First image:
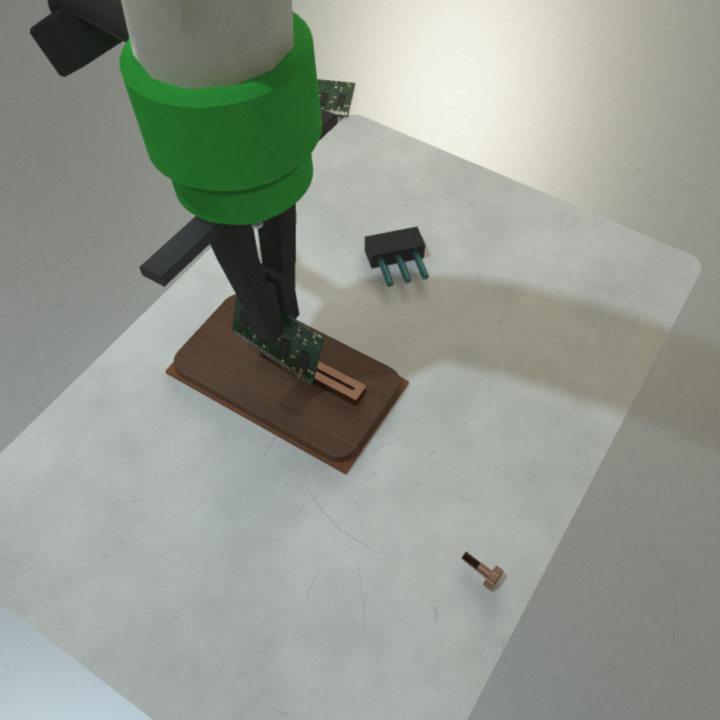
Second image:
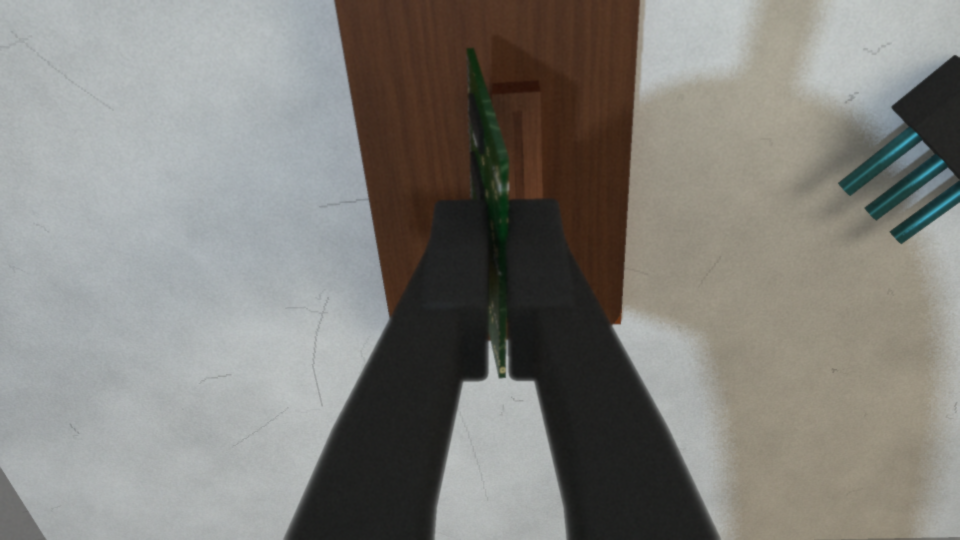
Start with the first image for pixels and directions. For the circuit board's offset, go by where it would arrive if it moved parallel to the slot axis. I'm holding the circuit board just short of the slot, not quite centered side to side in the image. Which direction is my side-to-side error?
Leftward.
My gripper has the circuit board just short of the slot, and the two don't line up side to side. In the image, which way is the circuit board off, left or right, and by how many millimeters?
Left, 22 mm
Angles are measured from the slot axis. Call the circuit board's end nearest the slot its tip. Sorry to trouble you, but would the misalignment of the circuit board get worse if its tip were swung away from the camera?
No
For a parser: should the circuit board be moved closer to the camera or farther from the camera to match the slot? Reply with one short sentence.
It should be moved closer to the camera.
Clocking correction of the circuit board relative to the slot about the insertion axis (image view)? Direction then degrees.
CCW 2.4 deg
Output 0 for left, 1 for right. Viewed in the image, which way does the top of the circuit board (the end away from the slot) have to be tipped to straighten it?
0
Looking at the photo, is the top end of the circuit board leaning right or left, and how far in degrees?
Right, 10.9°
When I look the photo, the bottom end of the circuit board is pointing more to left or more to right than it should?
left
